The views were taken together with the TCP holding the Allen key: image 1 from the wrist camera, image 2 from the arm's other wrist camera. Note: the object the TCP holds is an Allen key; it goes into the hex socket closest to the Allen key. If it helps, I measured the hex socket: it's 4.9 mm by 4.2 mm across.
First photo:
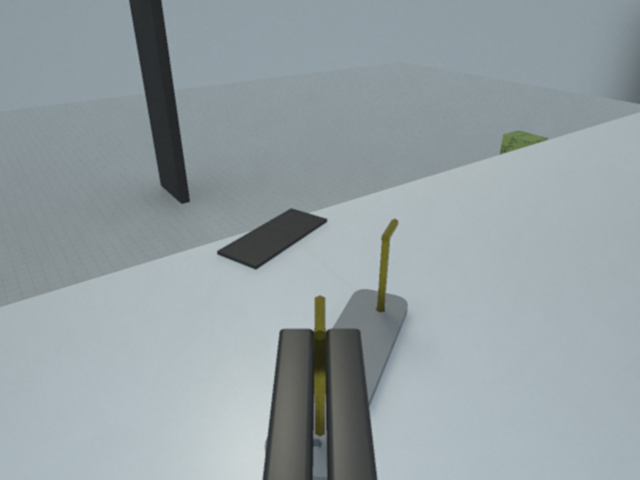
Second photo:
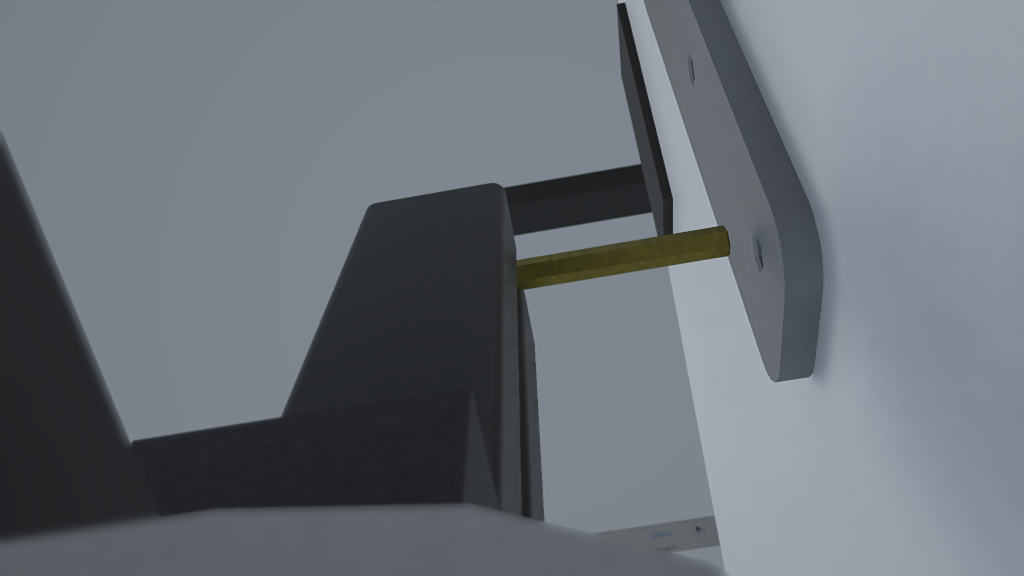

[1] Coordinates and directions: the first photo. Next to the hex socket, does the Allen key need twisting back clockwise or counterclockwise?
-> clockwise
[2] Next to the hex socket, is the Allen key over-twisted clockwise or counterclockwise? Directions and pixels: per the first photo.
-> counterclockwise
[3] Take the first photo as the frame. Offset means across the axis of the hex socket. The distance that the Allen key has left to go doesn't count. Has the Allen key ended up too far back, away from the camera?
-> Yes
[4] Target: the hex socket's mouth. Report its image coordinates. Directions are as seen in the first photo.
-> (315, 443)
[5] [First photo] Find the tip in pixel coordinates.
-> (320, 432)
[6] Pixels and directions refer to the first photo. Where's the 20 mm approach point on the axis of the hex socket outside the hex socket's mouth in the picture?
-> (315, 404)
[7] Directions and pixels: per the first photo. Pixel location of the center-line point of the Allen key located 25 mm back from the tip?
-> (320, 382)
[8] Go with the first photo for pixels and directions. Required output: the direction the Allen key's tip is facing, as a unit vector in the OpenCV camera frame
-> [0.00, 0.88, 0.48]
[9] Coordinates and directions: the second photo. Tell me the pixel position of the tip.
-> (727, 240)
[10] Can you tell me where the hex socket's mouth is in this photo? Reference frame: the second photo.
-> (757, 252)
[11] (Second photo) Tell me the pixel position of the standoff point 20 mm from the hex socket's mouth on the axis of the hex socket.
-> (610, 277)
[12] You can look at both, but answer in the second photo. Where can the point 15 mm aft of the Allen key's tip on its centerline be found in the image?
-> (617, 258)
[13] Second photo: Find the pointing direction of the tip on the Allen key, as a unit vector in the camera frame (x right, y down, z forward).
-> [0.98, -0.16, -0.07]
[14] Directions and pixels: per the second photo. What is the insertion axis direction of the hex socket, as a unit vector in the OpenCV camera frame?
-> [0.98, -0.16, -0.07]
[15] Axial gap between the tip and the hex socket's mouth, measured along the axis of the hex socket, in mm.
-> 3.5 mm
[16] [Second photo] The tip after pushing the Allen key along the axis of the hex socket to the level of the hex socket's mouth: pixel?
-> (753, 236)
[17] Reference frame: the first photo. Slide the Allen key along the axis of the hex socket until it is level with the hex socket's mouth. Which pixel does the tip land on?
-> (320, 438)
